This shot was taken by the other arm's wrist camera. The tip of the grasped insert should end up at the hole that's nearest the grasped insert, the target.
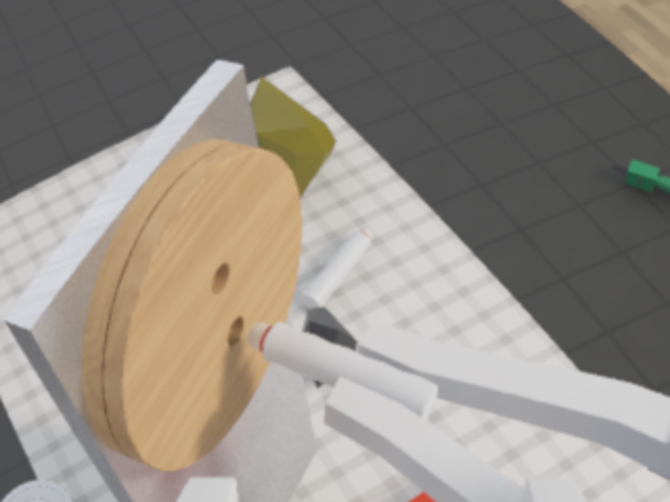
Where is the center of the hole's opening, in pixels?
(236, 331)
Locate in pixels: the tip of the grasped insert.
(252, 333)
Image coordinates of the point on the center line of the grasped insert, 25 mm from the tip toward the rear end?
(325, 362)
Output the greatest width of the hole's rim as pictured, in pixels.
31
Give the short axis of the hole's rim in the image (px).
13
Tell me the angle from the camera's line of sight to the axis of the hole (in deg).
65.7
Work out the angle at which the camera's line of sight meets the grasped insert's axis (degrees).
67.6
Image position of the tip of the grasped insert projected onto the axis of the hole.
(252, 337)
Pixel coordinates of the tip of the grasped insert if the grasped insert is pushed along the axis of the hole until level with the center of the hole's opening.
(236, 328)
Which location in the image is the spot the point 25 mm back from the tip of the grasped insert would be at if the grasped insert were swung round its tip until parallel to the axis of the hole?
(325, 359)
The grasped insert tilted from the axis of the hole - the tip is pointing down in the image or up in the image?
Up
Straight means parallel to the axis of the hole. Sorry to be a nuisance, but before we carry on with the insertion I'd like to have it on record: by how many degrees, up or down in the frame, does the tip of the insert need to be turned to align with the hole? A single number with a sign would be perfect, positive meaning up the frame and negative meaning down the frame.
-2.0°
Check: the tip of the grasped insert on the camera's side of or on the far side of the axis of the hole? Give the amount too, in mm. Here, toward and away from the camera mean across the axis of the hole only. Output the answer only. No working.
0.7 mm to the camera's side
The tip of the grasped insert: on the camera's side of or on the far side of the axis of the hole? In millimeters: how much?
0.7 mm to the camera's side
